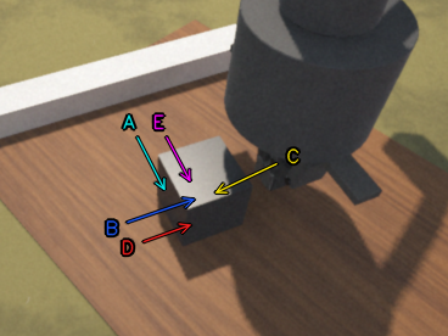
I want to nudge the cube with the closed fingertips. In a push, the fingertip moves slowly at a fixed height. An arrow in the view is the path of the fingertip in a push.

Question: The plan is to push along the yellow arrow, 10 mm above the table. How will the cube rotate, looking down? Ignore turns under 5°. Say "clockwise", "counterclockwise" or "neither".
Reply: neither
